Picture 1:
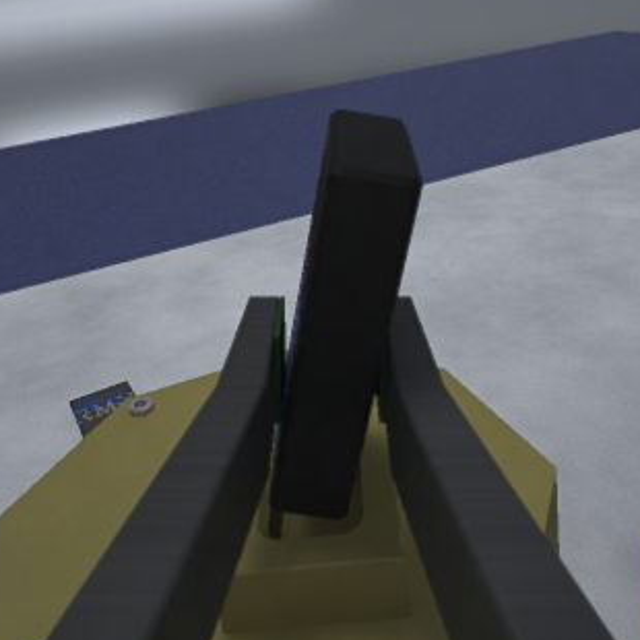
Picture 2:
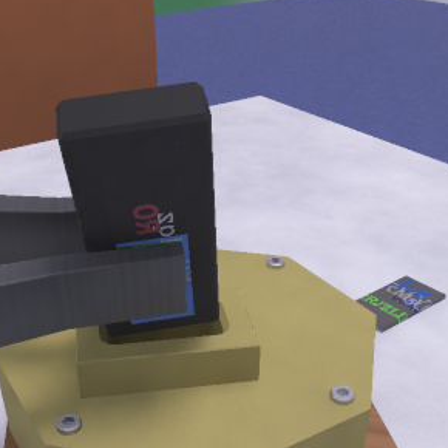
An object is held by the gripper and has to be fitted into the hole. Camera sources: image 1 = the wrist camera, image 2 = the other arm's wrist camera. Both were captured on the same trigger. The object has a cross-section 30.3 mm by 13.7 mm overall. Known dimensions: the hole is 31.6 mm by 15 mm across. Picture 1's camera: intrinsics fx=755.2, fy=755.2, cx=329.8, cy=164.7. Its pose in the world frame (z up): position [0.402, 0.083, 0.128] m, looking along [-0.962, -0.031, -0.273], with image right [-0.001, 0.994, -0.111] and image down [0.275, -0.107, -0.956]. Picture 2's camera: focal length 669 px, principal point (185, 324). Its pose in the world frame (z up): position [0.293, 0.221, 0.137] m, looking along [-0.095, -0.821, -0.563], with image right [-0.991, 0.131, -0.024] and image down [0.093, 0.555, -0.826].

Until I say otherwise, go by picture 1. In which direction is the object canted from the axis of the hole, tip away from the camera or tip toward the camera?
away

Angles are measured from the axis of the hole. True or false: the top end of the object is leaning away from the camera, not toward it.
False

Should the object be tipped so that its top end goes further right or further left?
left

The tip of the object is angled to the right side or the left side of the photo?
It is angled to the left side.

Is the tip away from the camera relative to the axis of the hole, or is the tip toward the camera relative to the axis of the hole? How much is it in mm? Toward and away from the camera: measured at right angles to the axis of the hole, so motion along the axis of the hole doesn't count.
0 mm
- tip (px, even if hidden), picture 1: (309, 456)
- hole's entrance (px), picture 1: (311, 467)
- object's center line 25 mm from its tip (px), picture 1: (332, 343)
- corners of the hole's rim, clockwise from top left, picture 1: (277, 420), (349, 413), (354, 525), (265, 534)
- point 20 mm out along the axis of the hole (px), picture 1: (298, 373)
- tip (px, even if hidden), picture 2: (161, 312)
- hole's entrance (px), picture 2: (163, 320)
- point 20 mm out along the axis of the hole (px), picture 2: (159, 255)
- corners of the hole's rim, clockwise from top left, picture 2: (104, 311), (215, 300), (225, 330), (105, 342)
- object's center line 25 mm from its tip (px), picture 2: (151, 245)
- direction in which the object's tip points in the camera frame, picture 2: [0.07, 0.63, 0.77]
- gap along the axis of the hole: 3 mm
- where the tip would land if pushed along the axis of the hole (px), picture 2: (161, 320)
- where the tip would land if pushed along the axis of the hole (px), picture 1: (311, 468)
